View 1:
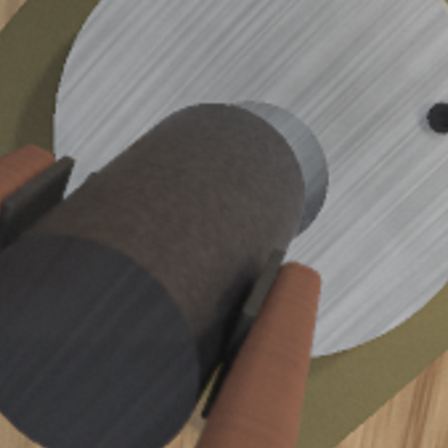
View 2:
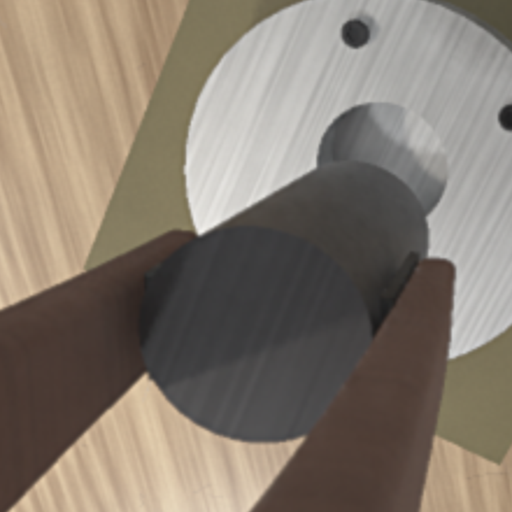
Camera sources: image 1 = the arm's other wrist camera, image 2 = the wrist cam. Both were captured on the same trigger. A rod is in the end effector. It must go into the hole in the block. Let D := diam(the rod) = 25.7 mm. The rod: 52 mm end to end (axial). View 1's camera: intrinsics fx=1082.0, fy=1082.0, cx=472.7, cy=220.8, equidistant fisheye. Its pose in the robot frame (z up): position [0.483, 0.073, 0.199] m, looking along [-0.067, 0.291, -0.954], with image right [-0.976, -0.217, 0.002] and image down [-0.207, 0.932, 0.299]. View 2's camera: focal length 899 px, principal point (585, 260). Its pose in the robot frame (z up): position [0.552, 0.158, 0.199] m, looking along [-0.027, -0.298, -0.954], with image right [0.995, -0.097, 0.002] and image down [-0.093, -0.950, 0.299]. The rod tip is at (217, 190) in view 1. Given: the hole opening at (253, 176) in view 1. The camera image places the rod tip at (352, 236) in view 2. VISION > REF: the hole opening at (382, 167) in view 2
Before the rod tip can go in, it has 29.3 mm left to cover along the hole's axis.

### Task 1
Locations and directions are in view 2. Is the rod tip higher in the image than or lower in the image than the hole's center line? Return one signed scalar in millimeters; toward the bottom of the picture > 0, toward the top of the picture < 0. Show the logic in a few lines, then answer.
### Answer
Tip at (352, 236), hole at (382, 167)
Gap along the axis ≈ 29.3 mm
Pushed straight in, it lands at (388, 196)
Its miss has a component of 28.5 px toward the bottom of the picture
Scale that way ≈ 4.96 px/mm
Offset = 28.5 / 4.96 = 5.7 mm
=> +5.7
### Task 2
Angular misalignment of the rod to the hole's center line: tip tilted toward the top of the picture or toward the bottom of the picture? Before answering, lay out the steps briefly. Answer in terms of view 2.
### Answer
Tip at (352, 236)
50 mm back along its center line: (262, 331)
If it were straight, that would be at (246, 355)
The difference has a component of 23.4 px toward the top of the picture
At about 8.15 px/mm, that's 23.4 / 8.15 = 2.9 mm
Its back end leans asin(2.9 / 50) = 3° that way, so its tip points toward the bottom of the picture
=> Down
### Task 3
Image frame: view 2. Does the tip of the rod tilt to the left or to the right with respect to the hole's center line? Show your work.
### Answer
Tip at (352, 236)
50 mm back along its center line: (262, 331)
If it were straight, that would be at (246, 355)
The difference has a component of 18.2 px to the right
At about 8.74 px/mm, that's 18.2 / 8.74 = 2.1 mm
Its back end leans asin(2.1 / 50) = 2° that way, so its tip points to the left
=> Left
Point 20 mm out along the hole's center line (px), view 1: (228, 210)
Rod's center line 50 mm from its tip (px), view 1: (86, 345)
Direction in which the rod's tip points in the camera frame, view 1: [0.06, -0.34, 0.94]
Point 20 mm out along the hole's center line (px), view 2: (358, 190)
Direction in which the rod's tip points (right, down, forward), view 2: [-0.04, -0.24, 0.97]
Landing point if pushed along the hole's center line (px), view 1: (256, 143)
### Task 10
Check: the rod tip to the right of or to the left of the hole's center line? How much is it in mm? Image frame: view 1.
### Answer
Right, 0.9 mm
